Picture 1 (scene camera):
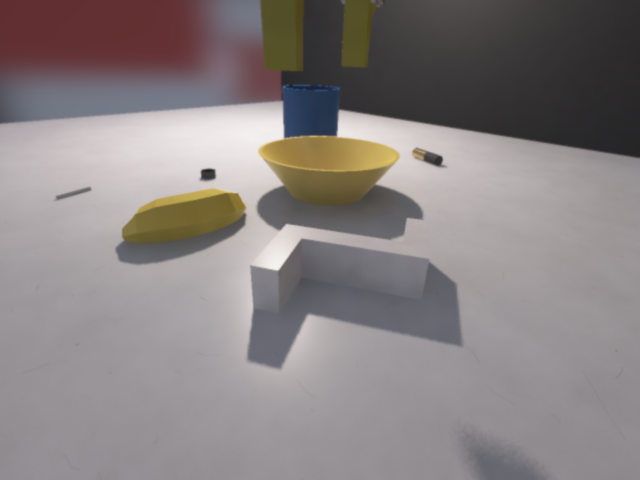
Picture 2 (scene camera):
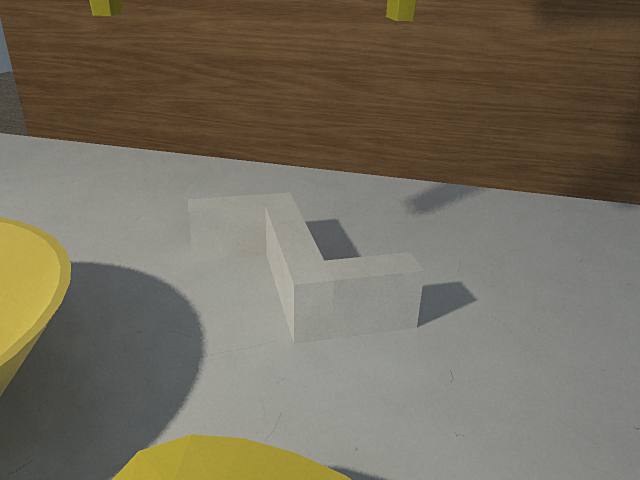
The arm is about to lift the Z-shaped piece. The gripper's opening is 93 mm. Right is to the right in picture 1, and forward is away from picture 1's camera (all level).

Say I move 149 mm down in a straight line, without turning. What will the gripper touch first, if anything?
The Z-shaped piece
